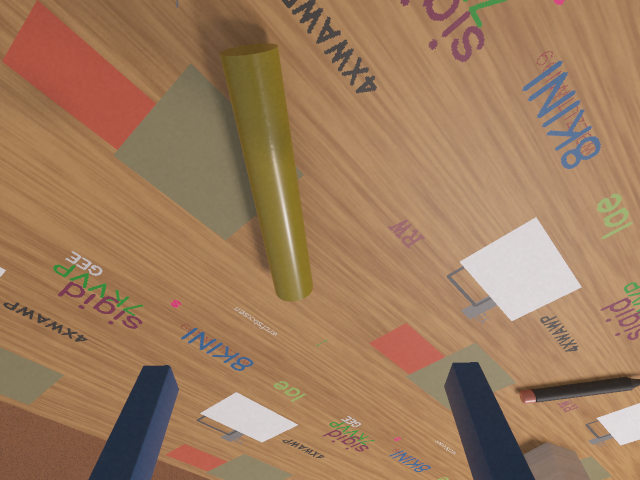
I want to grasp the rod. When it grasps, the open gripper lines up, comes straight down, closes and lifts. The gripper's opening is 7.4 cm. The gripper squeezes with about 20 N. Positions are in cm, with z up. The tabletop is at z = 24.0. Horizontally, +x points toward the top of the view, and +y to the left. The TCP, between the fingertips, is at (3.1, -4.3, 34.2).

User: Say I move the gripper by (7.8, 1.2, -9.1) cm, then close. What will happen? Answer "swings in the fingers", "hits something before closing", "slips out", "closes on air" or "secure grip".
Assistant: closes on air

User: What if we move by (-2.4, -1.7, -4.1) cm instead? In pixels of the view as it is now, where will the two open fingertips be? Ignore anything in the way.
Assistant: (263, 320) and (448, 319)

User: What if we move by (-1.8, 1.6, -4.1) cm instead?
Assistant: (174, 310) and (366, 309)
